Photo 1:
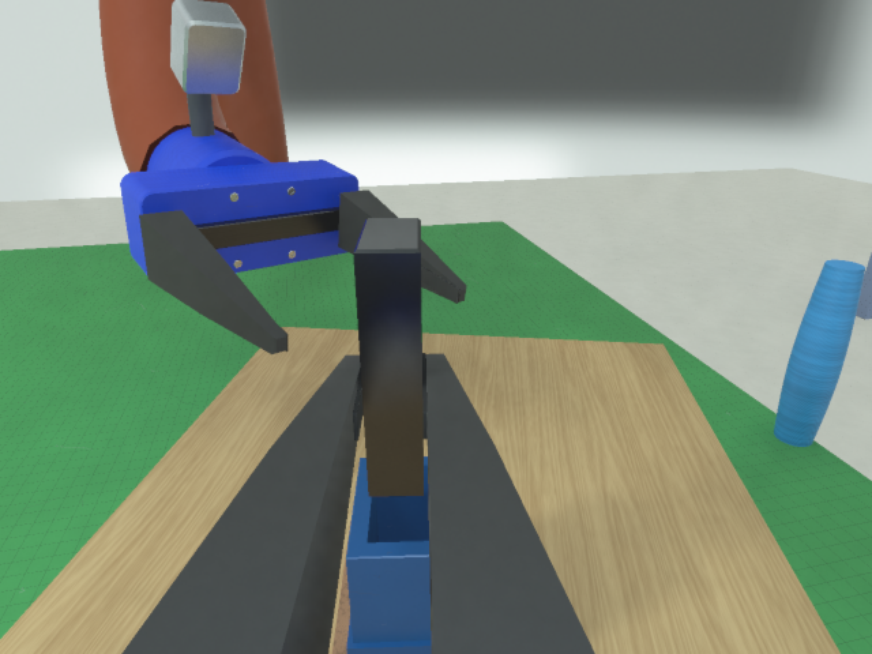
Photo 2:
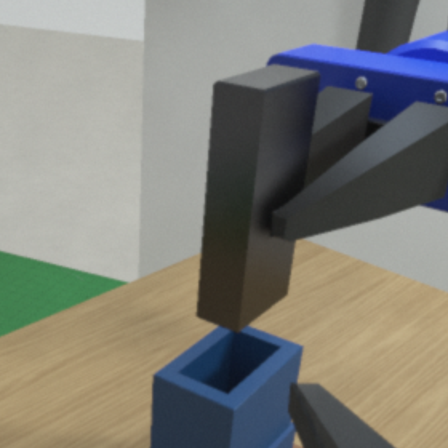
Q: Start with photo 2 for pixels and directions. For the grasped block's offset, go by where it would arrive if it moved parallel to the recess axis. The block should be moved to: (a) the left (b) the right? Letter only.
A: a
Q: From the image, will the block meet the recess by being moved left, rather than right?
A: Yes
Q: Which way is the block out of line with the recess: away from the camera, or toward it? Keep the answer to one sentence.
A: It is out of line away from the camera.
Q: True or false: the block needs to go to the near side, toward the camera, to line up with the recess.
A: True
